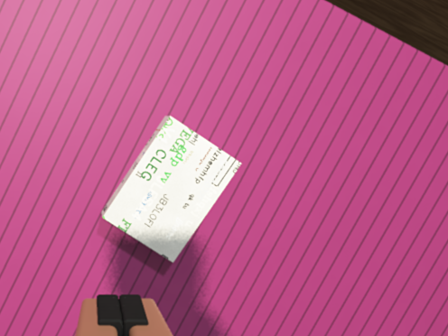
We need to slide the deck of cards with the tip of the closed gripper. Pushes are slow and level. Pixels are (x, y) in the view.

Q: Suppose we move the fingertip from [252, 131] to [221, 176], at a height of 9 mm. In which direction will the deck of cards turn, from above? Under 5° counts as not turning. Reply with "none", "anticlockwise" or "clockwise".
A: clockwise
